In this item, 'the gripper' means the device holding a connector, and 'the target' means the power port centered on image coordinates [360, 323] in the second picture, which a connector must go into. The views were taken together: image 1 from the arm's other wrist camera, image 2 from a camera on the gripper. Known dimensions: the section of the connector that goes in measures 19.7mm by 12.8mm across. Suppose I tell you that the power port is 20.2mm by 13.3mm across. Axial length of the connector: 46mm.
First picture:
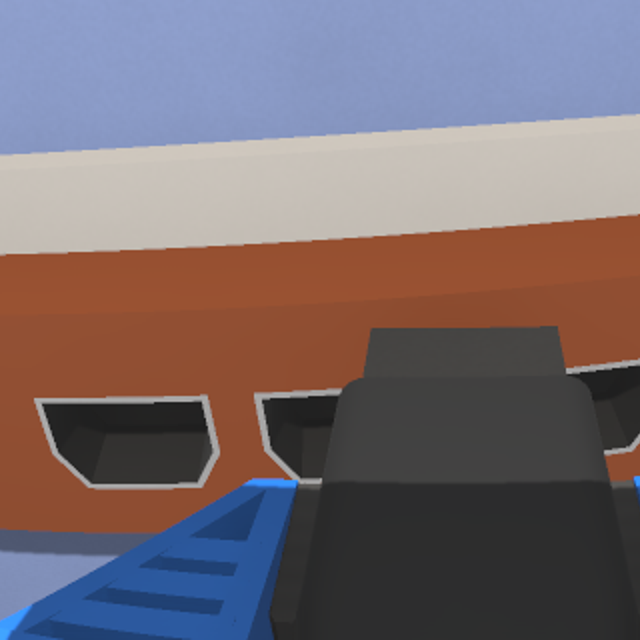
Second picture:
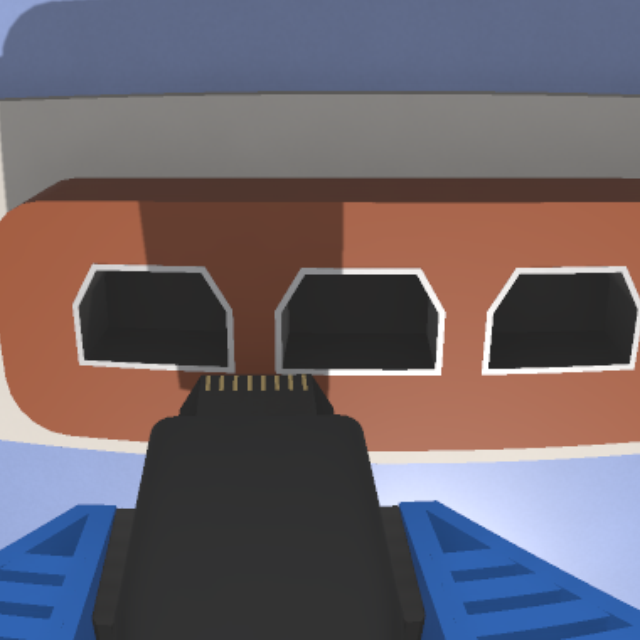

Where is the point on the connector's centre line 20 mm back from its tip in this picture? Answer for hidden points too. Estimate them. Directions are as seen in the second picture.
(257, 517)

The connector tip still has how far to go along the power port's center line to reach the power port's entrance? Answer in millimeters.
5 mm

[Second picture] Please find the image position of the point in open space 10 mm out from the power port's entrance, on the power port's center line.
(361, 357)

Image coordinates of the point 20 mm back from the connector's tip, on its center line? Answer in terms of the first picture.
(465, 496)

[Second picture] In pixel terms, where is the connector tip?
(256, 416)

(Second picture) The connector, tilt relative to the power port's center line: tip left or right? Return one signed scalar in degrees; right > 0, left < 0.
-7

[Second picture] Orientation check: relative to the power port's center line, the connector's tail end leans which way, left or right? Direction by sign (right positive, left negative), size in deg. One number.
7

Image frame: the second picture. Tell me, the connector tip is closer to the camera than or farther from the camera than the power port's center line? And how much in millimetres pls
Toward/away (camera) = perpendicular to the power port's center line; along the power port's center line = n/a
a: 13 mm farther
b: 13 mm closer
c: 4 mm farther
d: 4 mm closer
a

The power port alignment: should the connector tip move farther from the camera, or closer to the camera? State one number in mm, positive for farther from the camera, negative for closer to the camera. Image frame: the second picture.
-13

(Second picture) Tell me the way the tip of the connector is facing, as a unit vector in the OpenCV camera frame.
[0.00, -0.28, 0.96]

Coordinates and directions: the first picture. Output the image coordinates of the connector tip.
(464, 376)

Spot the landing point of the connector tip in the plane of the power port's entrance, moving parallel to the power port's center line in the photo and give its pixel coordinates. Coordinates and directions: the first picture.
(459, 352)

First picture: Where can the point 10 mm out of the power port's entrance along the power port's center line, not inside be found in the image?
(355, 494)

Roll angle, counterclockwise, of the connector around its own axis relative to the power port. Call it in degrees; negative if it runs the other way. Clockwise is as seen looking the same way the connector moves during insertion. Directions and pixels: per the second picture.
-1

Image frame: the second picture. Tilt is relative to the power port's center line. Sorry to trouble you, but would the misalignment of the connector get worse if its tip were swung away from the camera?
No

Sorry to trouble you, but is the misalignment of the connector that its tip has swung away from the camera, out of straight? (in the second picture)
No

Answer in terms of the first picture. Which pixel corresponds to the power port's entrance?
(353, 436)

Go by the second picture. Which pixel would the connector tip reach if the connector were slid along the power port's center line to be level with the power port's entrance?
(260, 399)

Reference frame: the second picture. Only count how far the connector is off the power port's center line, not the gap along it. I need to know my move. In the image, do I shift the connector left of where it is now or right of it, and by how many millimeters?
Right of it, 12 mm

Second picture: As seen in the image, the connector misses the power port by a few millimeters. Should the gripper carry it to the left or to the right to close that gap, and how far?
To the right, 12 mm

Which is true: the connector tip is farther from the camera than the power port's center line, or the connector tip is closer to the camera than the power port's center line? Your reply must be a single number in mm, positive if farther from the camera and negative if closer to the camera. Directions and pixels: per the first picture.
-11

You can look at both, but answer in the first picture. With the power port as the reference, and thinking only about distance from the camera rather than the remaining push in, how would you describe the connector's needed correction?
Further from the camera
